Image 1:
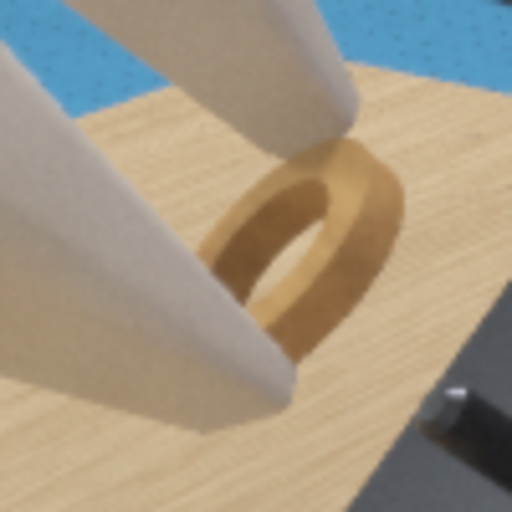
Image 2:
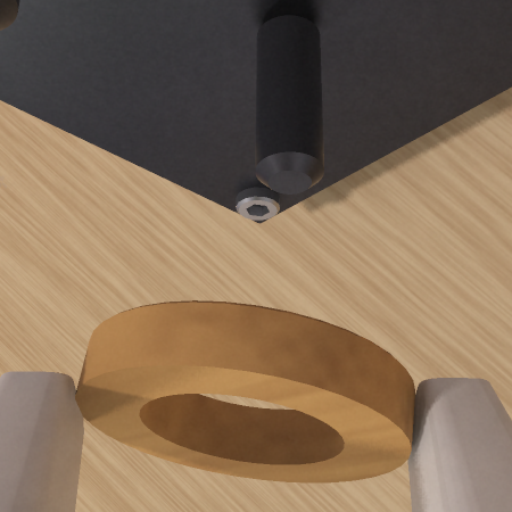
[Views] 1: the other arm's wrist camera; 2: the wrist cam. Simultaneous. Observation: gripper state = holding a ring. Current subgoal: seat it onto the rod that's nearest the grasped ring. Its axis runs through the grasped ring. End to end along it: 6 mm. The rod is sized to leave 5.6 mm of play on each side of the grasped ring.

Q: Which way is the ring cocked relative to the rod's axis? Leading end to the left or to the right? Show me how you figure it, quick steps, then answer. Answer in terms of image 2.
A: Leading end at [250, 373]
10 mm back along its center line: [233, 480]
If it were straight, that would be at [249, 482]
The difference has a component of 15.9 px to the left
At about 11.56 px/mm, that's 15.9 / 11.56 = 1.4 mm
Its back end leans asin(1.4 / 10) = 8° that way, so its leading end points to the right
Answer: right
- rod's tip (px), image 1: [432, 403]
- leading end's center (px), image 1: [301, 280]
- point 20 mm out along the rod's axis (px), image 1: [301, 313]
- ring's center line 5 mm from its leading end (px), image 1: [269, 251]
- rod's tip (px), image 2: [289, 182]
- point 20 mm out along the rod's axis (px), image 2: [291, 364]
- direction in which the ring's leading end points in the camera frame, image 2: [0.15, -0.86, 0.49]
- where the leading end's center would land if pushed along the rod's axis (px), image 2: [253, 181]
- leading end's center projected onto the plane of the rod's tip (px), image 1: [438, 374]
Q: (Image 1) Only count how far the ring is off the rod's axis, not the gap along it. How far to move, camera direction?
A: 2.4 mm toward the camera.
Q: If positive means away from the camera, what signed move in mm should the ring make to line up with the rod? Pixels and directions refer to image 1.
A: -2.4 mm
